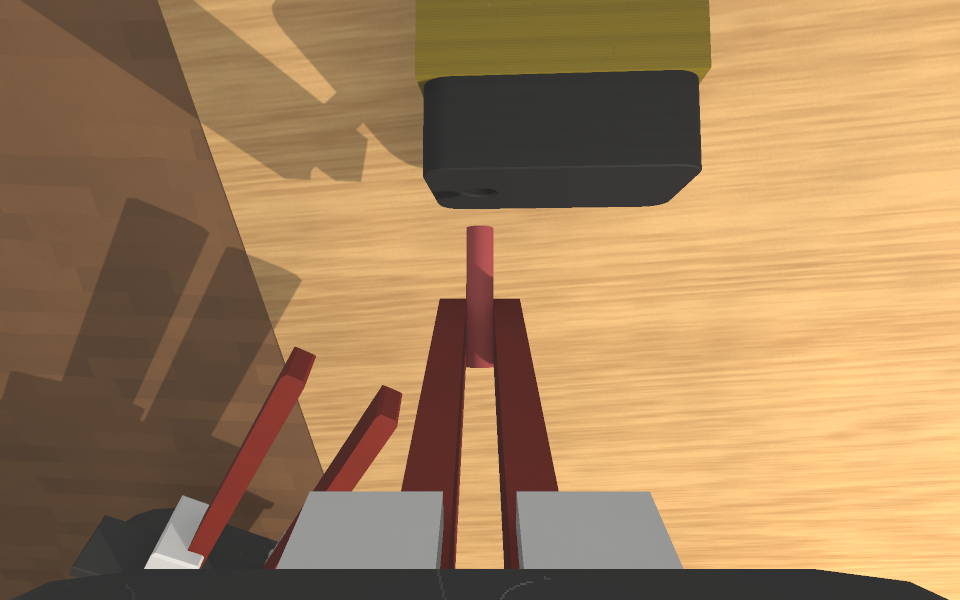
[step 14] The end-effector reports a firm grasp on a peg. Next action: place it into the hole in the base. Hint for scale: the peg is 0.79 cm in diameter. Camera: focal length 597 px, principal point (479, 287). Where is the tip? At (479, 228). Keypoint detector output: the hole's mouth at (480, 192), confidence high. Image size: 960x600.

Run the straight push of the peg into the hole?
No. Move the peg 0.0036 m to the far side. Then guide it straight in.
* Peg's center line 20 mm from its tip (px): (479, 296)
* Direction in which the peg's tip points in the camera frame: [0.00, -1.00, 0.09]
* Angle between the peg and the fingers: 67 degrees
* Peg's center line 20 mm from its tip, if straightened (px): (479, 296)
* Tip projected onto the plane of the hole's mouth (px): (479, 189)
